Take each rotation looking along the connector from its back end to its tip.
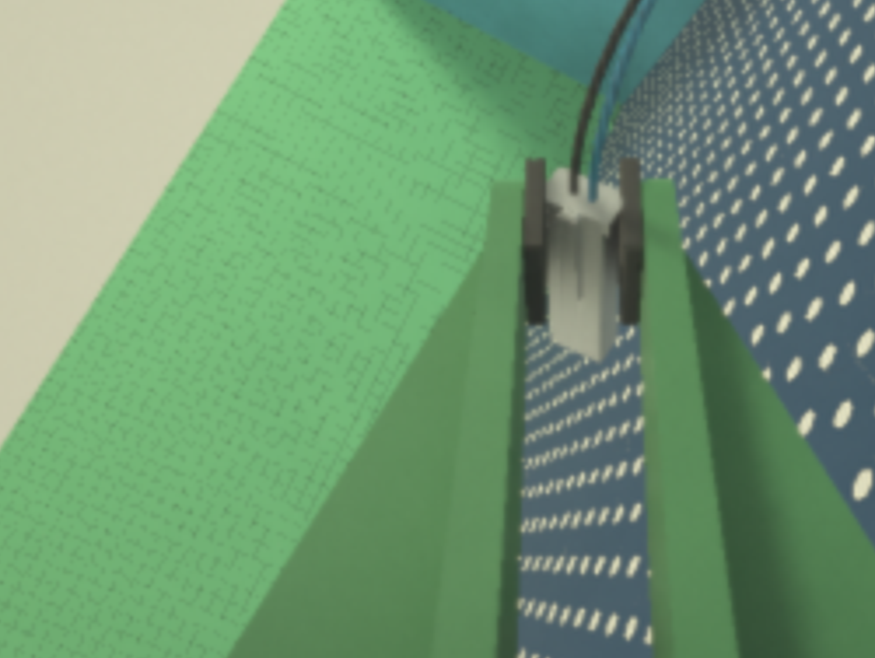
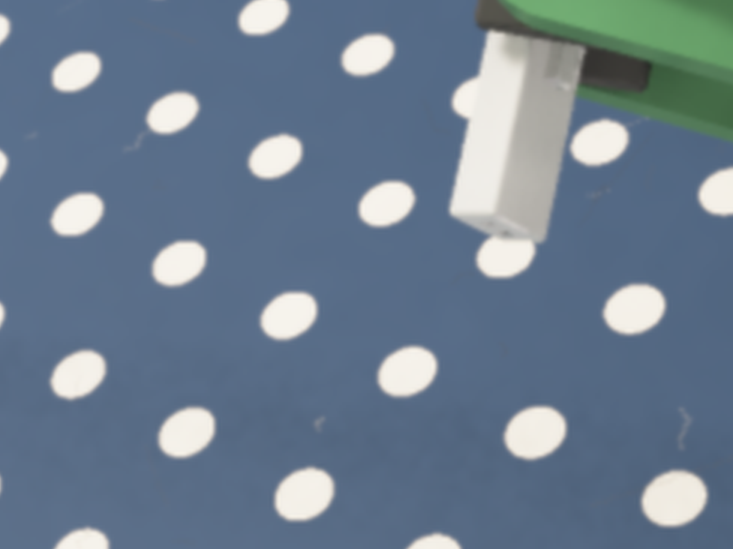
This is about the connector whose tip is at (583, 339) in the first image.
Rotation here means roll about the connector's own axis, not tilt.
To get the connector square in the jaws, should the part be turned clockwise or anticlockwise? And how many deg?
Anticlockwise, 29°
